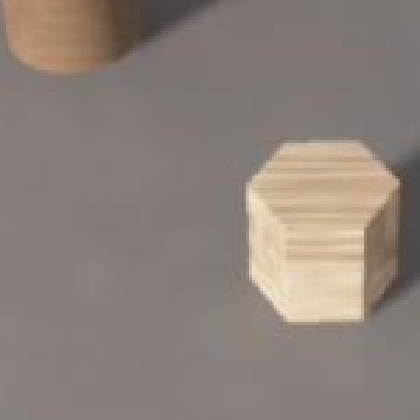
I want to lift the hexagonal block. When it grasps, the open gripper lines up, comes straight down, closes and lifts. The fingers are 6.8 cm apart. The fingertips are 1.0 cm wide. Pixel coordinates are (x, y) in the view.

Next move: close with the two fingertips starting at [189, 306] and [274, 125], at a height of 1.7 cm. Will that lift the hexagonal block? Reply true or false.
false
